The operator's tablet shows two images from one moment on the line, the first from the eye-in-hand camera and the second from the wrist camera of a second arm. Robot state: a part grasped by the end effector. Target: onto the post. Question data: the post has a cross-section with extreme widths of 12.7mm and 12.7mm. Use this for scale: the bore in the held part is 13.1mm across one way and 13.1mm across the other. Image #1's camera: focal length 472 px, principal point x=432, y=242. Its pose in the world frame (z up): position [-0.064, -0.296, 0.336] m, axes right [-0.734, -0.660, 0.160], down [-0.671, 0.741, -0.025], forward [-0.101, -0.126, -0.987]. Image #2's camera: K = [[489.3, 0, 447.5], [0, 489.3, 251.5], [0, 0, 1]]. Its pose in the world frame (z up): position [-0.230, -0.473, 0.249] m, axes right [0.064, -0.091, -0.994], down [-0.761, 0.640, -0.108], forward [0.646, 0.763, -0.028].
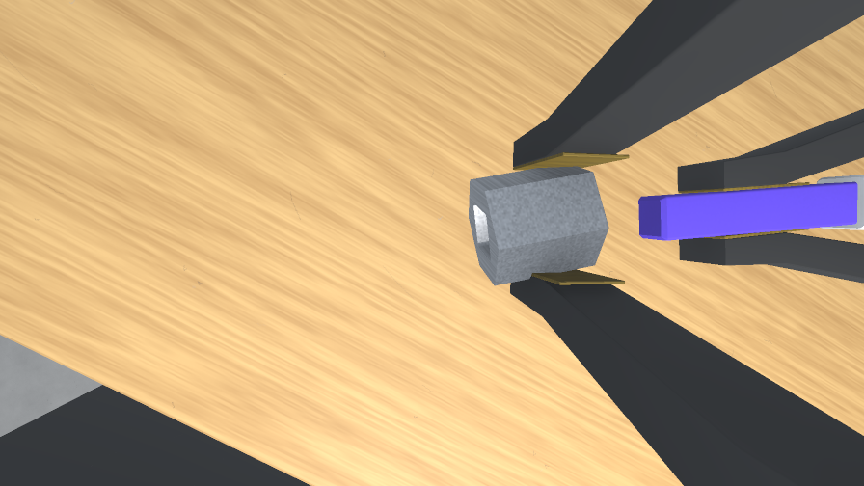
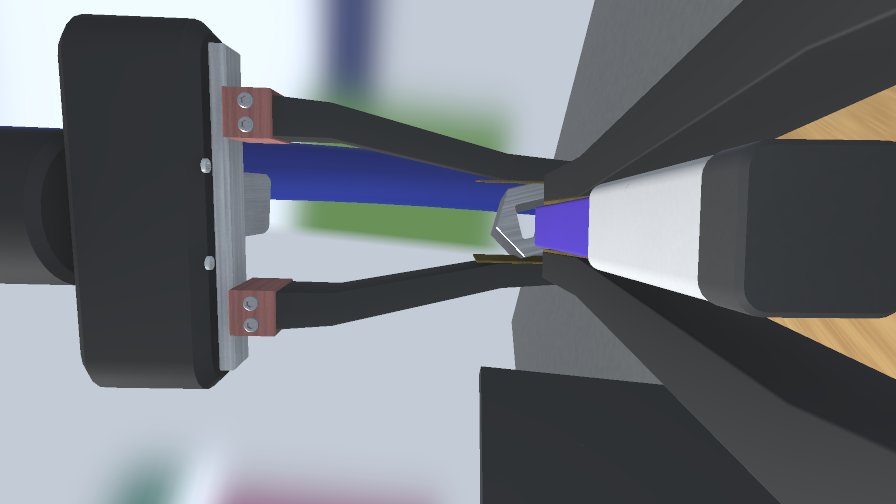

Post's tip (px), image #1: x=649, y=218
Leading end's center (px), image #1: x=581, y=212
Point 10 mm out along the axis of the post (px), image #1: x=617, y=220
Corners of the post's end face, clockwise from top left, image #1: x=638, y=200, x=660, y=199, x=661, y=237, x=639, y=235
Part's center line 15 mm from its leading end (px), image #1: x=530, y=222
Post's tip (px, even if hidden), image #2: x=553, y=226
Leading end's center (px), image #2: x=536, y=218
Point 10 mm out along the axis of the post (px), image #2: x=547, y=226
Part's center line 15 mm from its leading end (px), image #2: x=529, y=222
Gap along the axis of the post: 22 mm
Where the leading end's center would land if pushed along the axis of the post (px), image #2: x=548, y=217
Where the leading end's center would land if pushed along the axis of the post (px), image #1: x=652, y=207

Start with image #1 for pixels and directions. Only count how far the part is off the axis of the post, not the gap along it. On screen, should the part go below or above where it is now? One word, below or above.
below

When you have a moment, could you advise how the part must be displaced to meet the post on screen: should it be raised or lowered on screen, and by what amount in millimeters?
Lowered, 3 mm

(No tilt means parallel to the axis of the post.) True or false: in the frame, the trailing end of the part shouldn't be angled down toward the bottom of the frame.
True

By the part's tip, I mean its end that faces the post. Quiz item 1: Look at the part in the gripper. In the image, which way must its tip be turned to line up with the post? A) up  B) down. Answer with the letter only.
B

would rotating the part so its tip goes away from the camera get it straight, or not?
yes

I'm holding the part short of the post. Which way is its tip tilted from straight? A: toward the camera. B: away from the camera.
A

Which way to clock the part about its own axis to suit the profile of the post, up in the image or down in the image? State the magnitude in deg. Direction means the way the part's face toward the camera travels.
14° up

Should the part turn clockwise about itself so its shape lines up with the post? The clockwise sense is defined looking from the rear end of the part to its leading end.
No
